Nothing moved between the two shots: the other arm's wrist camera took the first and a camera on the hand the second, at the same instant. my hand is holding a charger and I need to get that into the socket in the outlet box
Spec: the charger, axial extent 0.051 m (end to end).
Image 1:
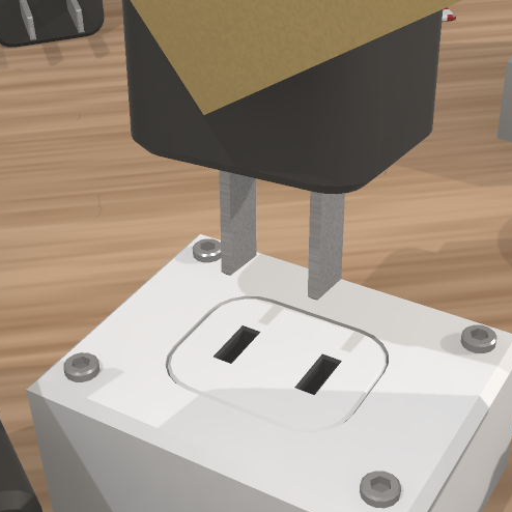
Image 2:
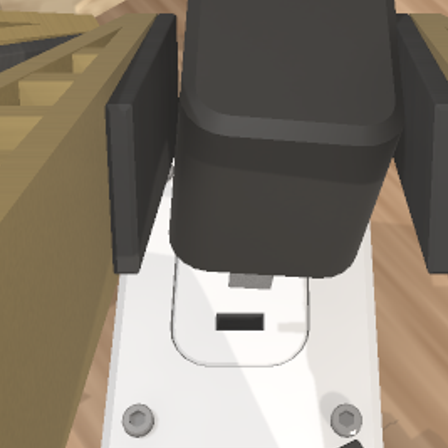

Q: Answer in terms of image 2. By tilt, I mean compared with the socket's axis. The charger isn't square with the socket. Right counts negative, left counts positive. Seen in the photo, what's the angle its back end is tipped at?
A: -8°
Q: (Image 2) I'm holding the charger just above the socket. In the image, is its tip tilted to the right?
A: No
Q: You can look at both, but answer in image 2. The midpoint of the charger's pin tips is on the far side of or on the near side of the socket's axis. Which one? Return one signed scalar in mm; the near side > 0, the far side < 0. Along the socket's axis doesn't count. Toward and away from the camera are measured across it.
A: -0.1
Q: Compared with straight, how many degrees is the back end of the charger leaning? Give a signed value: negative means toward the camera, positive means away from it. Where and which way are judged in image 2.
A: +2°
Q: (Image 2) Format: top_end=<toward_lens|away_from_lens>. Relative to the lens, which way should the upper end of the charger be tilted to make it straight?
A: top_end=toward_lens
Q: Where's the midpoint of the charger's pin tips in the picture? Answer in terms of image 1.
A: (281, 278)
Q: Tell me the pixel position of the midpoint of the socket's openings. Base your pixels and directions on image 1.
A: (277, 358)
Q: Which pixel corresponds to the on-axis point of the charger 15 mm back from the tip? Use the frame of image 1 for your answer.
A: (282, 169)
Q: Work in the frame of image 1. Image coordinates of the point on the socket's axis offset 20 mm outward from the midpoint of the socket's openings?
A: (274, 236)
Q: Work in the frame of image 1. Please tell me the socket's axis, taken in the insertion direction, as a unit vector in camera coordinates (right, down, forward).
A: [0.03, 0.79, 0.62]
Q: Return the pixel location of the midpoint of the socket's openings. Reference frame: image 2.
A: (241, 285)
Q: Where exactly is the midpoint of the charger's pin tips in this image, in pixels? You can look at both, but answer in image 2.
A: (250, 248)
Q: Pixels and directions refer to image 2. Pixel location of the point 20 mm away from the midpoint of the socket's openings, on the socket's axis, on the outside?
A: (236, 225)
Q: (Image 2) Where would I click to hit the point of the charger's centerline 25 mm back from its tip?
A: (269, 153)
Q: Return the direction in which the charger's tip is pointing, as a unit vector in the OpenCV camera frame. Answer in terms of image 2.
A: [-0.13, 0.64, 0.76]
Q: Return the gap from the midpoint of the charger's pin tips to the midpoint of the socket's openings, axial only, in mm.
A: 12.3
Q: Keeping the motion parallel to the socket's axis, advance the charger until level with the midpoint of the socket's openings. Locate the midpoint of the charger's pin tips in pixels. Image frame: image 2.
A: (252, 283)
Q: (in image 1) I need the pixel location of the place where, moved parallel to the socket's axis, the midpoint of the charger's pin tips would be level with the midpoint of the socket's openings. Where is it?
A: (281, 350)
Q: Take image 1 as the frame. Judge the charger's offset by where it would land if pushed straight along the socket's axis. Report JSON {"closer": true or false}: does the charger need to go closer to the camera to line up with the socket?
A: {"closer": true}
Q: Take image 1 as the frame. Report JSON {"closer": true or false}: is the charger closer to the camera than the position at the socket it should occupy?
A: {"closer": false}
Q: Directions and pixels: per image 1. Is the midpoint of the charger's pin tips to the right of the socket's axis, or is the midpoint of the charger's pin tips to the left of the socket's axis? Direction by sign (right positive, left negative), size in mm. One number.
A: 0.7
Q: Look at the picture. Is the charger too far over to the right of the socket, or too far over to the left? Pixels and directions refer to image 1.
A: right
